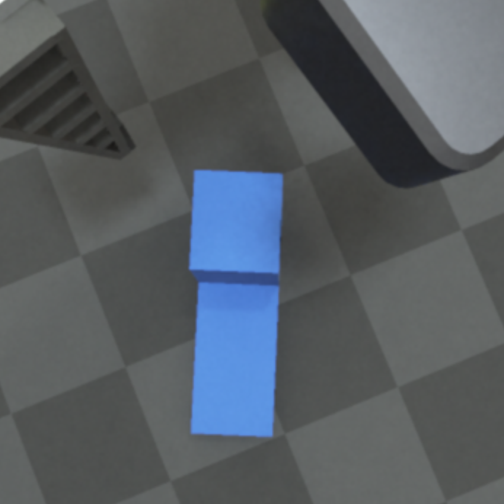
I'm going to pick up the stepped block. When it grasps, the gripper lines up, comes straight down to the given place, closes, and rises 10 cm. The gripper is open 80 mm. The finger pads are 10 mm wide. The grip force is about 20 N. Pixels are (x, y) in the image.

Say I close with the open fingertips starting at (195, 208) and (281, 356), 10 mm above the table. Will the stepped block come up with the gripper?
No
